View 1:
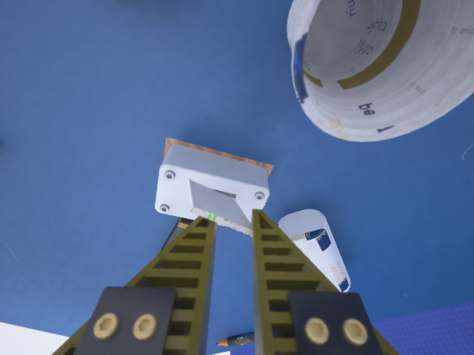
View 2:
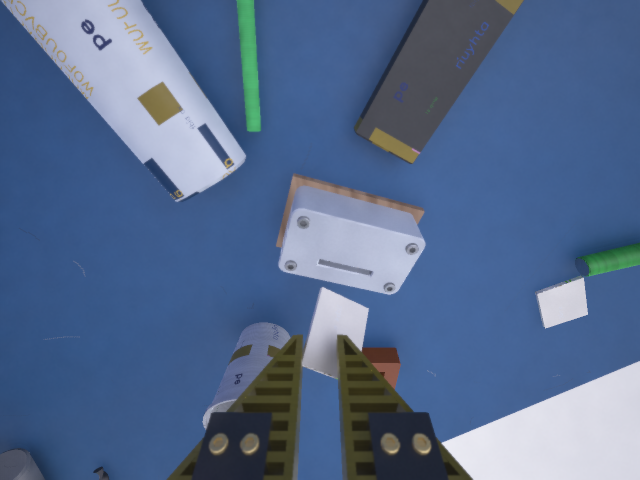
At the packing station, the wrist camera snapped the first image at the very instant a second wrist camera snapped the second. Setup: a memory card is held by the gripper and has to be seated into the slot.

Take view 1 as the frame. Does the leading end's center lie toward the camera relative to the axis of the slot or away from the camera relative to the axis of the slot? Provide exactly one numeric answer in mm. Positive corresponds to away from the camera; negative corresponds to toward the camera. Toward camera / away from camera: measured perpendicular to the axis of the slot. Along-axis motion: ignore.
-8.6
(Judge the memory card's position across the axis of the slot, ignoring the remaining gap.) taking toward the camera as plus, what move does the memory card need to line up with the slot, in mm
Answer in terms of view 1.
-8.6 mm
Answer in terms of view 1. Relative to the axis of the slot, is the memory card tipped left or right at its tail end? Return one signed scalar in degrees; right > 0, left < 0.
+11
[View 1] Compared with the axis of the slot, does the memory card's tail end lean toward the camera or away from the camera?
Toward
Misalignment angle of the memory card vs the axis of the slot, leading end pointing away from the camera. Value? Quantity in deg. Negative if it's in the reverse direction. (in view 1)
+22
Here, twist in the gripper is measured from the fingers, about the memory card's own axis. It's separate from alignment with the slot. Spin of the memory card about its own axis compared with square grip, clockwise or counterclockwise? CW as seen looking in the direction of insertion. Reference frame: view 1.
Clockwise
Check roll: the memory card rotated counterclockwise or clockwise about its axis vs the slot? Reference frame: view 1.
Clockwise
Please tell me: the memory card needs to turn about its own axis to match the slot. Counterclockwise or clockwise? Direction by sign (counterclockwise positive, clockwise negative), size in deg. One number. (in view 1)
+15
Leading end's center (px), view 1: (211, 191)
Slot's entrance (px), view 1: (213, 192)
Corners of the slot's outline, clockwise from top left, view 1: (190, 184), (236, 195), (235, 199), (189, 188)
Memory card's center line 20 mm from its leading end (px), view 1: (218, 208)
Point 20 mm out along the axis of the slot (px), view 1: (209, 220)
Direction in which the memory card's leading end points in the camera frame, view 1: [-0.25, -0.26, 0.93]
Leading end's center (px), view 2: (345, 298)
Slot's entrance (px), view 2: (345, 268)
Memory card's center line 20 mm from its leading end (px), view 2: (334, 343)
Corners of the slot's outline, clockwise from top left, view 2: (319, 259), (372, 272), (370, 276), (317, 264)
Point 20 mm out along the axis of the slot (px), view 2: (348, 302)
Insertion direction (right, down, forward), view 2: [0.02, -0.58, 0.81]
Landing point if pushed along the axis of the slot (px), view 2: (343, 282)
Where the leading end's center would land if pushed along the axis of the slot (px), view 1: (213, 178)
